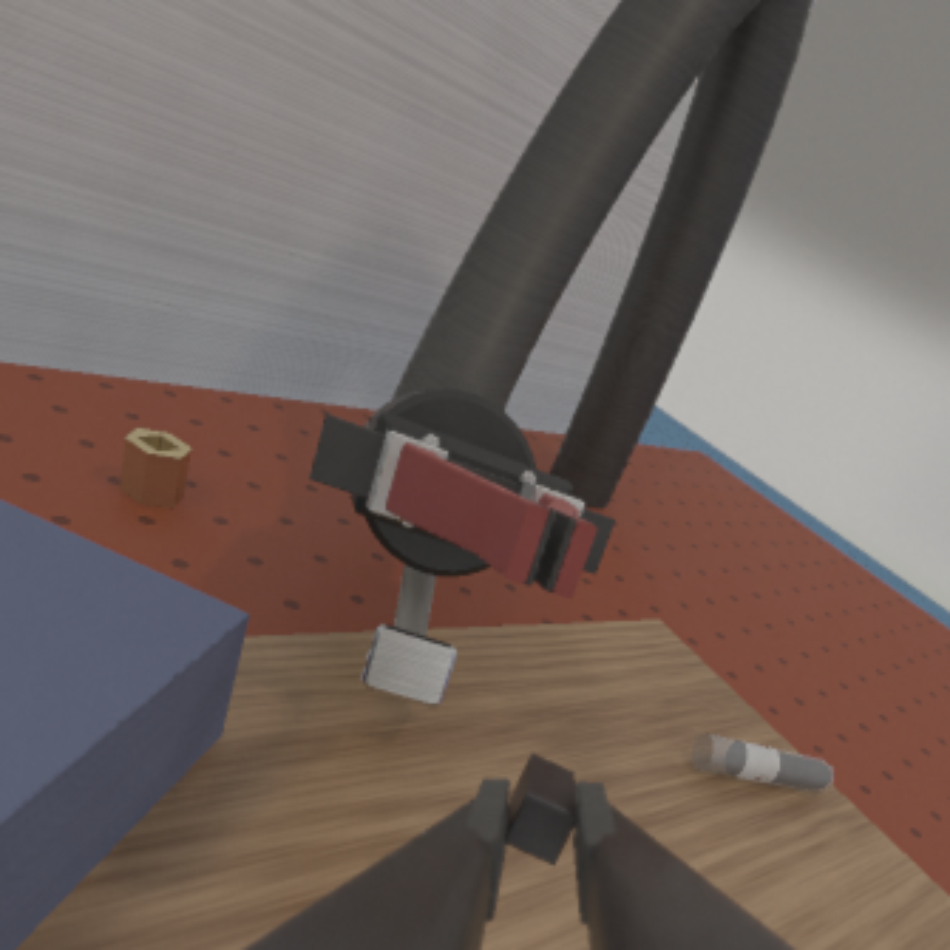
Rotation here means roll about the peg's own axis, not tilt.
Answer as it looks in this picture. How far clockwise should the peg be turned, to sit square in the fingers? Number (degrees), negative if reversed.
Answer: -23
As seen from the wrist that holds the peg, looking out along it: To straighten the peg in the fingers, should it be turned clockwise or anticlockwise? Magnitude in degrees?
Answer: anticlockwise, 23°
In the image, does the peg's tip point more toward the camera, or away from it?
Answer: away
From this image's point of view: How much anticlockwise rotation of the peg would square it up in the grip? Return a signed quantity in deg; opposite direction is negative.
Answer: +23
